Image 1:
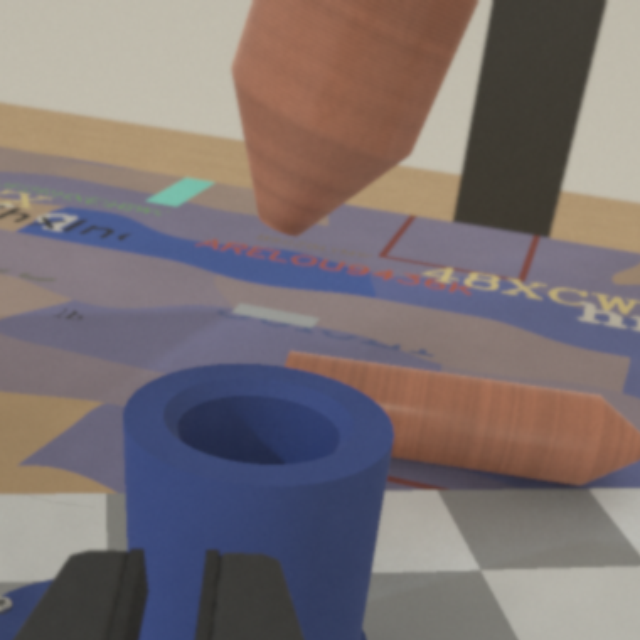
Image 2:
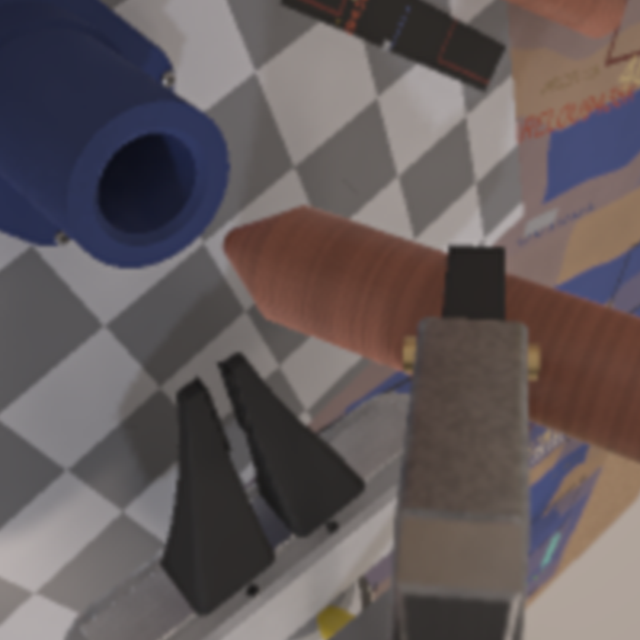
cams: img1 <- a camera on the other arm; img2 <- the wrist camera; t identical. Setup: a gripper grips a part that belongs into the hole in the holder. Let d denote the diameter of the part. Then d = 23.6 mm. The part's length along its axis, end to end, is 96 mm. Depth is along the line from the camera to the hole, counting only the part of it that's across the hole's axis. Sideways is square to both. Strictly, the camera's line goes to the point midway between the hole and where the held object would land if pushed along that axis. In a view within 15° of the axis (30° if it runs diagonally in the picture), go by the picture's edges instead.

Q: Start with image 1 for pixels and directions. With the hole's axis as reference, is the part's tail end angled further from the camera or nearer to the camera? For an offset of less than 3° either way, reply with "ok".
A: ok
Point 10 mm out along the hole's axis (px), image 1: (264, 351)
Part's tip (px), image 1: (279, 225)
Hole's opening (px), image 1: (259, 418)
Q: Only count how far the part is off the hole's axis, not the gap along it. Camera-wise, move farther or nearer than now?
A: Nearer
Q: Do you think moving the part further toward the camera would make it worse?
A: No
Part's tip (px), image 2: (231, 241)
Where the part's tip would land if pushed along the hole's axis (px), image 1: (265, 416)
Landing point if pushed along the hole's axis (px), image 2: (156, 183)
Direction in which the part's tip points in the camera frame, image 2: [-0.90, -0.34, 0.29]
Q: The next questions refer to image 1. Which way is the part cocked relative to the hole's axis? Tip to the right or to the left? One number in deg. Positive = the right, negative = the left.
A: -17
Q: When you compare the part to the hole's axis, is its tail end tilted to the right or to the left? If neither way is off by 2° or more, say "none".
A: Right
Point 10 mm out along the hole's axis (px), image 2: (181, 209)
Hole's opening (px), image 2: (154, 188)
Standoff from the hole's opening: 2.66 cm
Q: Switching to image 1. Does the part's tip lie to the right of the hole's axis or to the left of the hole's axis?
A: Right
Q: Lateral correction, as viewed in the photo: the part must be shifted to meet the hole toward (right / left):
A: Left
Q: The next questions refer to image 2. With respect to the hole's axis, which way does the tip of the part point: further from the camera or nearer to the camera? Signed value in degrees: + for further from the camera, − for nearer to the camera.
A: -8
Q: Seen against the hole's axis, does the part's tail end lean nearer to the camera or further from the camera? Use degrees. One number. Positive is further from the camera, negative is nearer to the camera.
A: 8
